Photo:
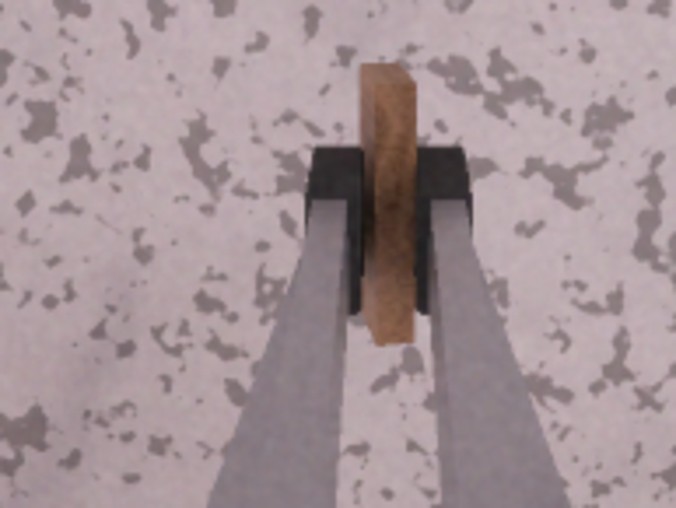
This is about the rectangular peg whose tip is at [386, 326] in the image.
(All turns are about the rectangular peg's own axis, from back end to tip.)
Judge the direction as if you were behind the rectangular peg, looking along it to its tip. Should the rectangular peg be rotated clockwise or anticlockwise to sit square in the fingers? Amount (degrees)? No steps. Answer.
Clockwise, 12°
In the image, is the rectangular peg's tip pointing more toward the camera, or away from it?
Away
